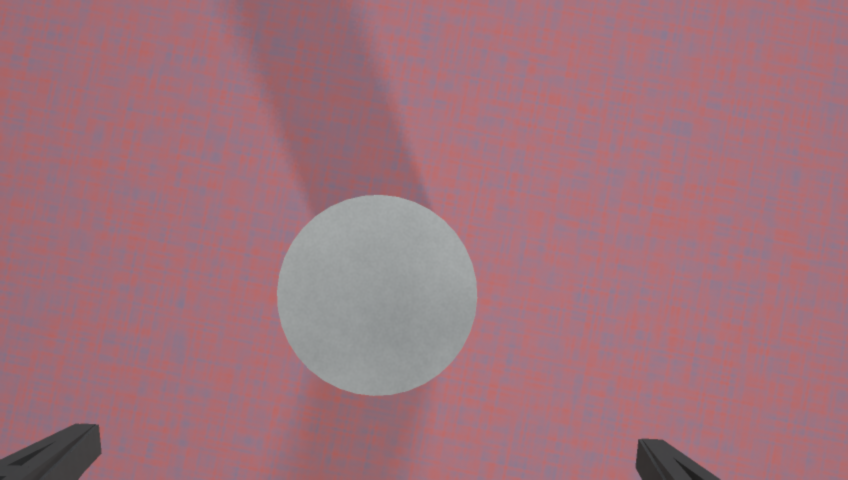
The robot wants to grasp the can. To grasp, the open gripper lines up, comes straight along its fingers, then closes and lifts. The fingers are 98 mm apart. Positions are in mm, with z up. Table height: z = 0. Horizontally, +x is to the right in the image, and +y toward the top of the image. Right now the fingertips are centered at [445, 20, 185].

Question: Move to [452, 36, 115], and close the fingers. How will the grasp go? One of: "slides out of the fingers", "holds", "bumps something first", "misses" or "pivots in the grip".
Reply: holds

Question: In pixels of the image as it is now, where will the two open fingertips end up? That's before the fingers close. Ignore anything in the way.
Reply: [248, 319] and [581, 328]

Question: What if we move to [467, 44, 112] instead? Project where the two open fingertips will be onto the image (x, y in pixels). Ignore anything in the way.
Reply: [301, 291] and [630, 299]

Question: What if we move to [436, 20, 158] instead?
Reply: [121, 406] and [557, 418]

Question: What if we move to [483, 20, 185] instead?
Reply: [309, 440] and [847, 454]
